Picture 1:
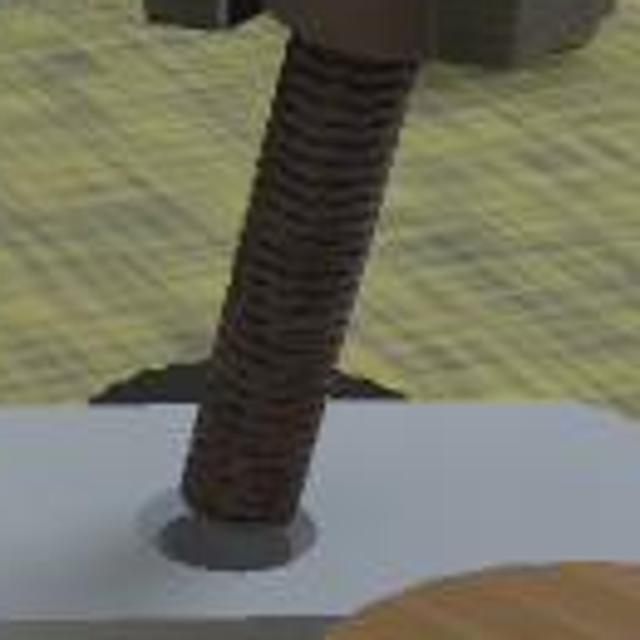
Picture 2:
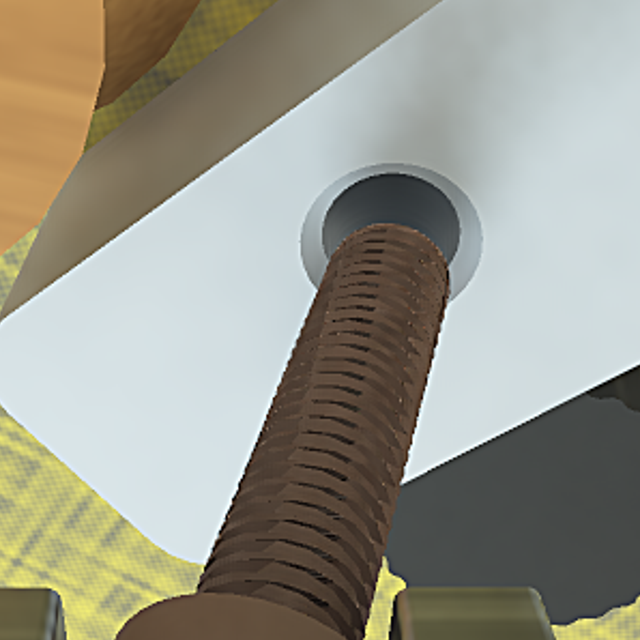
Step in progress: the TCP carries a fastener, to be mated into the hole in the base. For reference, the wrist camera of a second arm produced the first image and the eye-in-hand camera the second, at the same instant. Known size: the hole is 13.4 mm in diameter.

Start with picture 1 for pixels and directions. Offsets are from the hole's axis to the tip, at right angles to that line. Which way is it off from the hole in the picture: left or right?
Right
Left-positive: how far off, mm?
-0.9 mm
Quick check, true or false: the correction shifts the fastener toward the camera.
True
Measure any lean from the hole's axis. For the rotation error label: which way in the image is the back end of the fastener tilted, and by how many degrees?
Right, 8°
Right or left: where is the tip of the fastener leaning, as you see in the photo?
left
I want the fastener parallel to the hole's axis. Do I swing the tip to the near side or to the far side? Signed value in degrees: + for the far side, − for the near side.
-5
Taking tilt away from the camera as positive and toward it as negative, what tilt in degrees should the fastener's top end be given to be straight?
+5°
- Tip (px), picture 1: [237, 500]
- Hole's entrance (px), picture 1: [226, 526]
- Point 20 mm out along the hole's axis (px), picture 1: [241, 339]
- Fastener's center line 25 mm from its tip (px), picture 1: [294, 279]
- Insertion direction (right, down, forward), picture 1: [-0.01, 0.88, 0.47]
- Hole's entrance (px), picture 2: [390, 246]
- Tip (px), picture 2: [389, 275]
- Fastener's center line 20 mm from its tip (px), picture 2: [350, 397]
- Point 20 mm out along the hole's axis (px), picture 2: [389, 369]
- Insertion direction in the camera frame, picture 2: [0.11, -0.63, 0.77]
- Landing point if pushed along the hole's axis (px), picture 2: [390, 265]
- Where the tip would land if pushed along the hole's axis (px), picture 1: [236, 517]
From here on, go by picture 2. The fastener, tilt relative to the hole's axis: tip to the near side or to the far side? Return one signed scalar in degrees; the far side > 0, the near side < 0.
1
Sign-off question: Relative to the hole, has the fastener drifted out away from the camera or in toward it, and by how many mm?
Out away from the camera, 2.1 mm
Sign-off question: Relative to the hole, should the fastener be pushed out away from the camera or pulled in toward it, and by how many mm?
In toward the camera, 2.1 mm
